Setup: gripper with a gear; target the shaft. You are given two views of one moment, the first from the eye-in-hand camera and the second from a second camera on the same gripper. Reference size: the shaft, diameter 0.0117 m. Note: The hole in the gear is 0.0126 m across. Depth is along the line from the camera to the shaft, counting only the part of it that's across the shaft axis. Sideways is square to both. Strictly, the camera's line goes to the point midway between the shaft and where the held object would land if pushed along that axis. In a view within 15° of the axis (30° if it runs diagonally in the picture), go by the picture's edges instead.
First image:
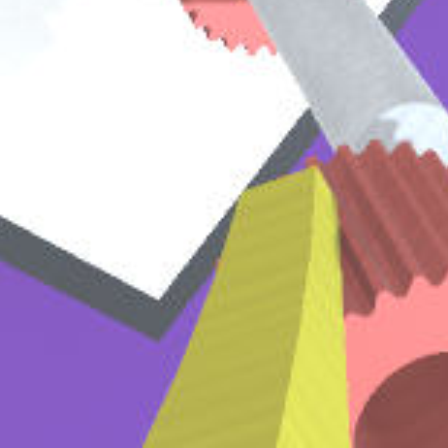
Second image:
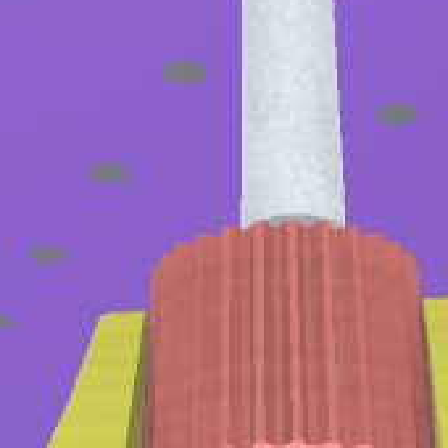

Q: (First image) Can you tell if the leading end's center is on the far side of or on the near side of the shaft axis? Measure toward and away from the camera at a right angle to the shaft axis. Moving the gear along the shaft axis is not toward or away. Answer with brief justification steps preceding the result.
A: The first image: leading end at (350, 274), shaft at (406, 157)
The second image: leading end at (285, 276), shaft at (293, 236)
Let g be the gap along the axis, d the offset away from the first image's camera, and s the offset to the right in the first image
s ≈ -10.0 mm
In the first image it looks 5.2 mm out along the axis: 0.64 g + 0.76 d + 0.04 s = 5.2
In the second image it looks 3.6 mm out along the axis: 0.93 g + 0.01 d + 0.38 s = 3.6
Solving: g = 7.9 mm, d = 0.7 mm
So: Far side
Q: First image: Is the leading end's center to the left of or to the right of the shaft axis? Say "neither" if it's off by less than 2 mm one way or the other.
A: Left
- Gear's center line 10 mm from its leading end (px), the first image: (389, 351)
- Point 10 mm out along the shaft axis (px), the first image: (446, 219)
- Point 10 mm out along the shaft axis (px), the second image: (296, 333)
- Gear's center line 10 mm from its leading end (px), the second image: (287, 386)
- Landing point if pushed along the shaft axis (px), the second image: (283, 198)
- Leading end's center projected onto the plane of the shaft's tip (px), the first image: (323, 221)
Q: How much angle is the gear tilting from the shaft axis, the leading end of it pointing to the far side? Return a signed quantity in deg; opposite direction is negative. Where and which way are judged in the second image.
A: 0
